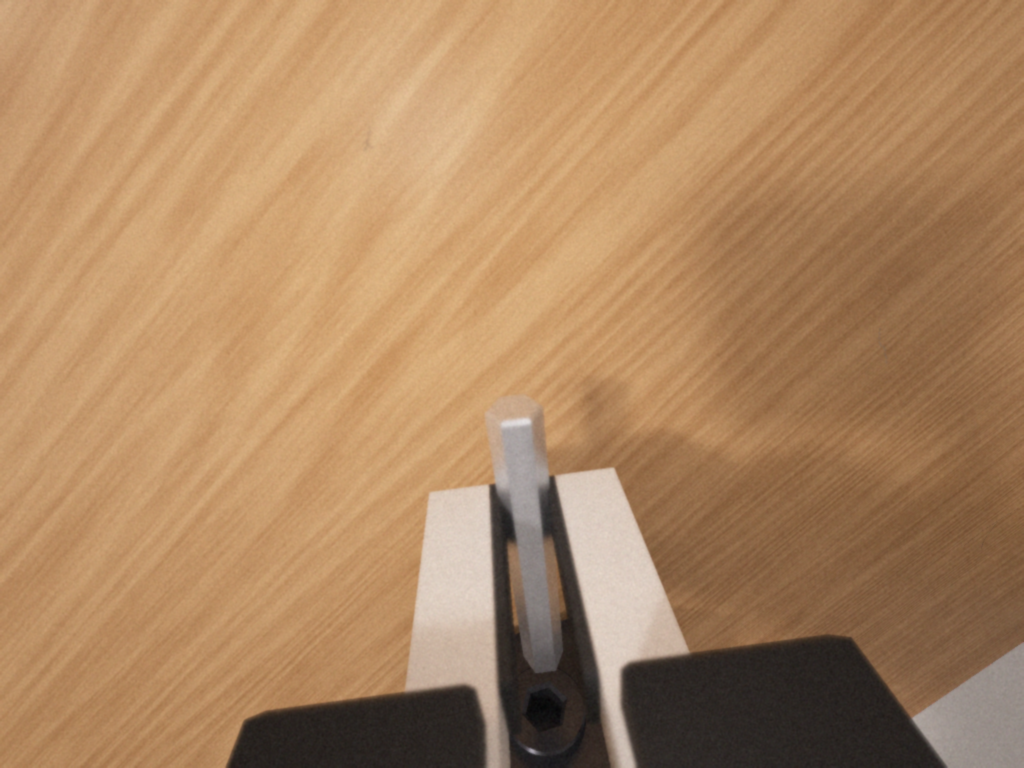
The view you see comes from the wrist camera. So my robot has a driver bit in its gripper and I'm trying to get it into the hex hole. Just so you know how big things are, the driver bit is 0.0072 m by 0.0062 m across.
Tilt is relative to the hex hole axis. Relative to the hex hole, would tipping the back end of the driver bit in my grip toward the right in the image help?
Yes
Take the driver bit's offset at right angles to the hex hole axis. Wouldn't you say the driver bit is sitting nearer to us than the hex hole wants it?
No
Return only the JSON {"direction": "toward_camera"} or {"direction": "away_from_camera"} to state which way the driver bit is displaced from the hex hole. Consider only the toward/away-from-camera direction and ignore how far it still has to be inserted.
{"direction": "away_from_camera"}
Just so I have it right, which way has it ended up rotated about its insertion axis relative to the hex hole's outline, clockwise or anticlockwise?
Clockwise
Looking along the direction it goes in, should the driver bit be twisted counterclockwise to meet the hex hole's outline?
Yes.
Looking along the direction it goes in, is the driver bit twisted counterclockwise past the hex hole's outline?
No.
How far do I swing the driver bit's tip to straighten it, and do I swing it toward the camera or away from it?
1.8°, toward the camera
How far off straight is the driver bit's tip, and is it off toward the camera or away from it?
1.8°, away from the camera
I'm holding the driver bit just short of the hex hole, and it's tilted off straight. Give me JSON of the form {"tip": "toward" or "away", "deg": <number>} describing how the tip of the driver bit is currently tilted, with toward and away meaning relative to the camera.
{"tip": "away", "deg": 1.8}
